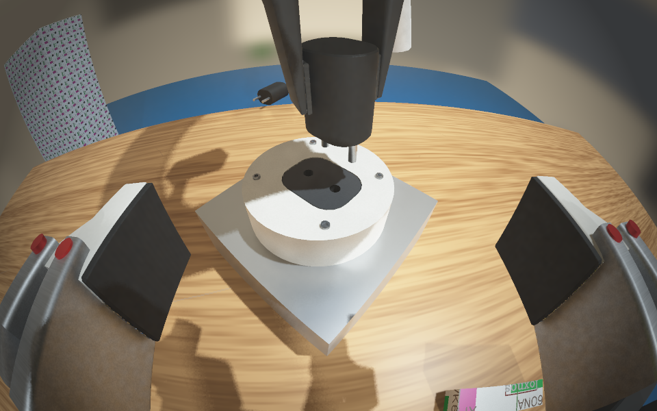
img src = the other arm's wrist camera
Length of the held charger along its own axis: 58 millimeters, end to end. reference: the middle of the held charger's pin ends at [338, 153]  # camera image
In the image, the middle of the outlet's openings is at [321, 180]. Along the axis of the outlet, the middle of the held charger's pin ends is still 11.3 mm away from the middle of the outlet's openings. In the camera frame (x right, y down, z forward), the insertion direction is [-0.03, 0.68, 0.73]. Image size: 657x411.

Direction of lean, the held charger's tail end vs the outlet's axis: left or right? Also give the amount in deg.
left, 3°
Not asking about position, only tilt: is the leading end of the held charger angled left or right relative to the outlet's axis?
right
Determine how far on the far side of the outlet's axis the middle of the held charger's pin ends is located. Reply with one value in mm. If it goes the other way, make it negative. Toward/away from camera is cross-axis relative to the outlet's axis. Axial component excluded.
9.9
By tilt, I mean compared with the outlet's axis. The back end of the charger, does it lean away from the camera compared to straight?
No
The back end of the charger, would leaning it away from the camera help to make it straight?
Yes
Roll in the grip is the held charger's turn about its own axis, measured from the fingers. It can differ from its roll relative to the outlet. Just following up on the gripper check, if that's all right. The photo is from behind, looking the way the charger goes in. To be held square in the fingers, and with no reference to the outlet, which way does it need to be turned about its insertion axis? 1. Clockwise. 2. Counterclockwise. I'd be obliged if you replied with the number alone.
1
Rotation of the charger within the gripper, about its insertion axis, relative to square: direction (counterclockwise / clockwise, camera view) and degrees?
counterclockwise, 23°
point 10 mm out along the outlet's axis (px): [321, 165]
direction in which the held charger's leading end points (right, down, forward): [0.03, 0.61, 0.79]
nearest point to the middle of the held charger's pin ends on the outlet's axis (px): [321, 163]
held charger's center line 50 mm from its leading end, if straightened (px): [343, 60]
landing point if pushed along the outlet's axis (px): [337, 169]
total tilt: 6°
